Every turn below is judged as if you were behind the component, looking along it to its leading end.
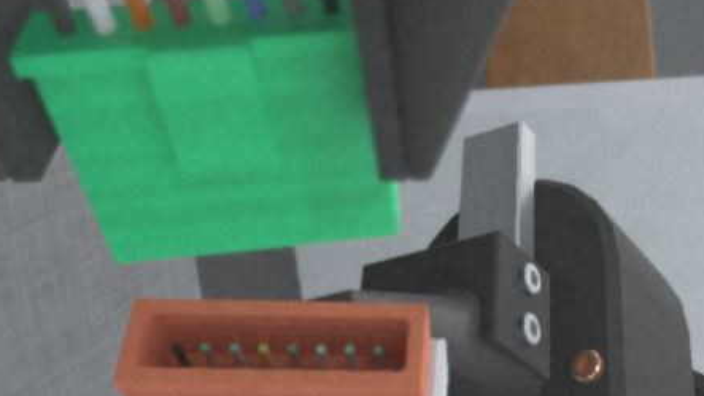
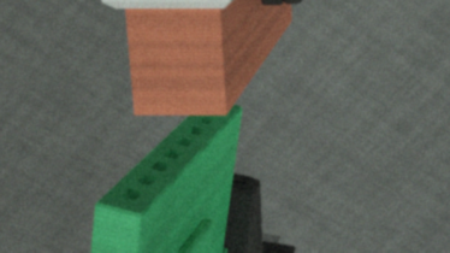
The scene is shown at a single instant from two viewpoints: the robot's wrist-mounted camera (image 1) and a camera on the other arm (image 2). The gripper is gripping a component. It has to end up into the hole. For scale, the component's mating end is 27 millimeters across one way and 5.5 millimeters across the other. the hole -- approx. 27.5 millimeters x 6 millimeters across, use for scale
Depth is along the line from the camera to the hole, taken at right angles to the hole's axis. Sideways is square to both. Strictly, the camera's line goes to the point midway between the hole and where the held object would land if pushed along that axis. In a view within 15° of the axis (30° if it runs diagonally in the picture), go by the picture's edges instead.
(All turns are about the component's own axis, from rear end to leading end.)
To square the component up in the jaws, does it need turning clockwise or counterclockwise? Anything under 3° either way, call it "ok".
Clockwise
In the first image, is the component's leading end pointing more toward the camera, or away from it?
Away
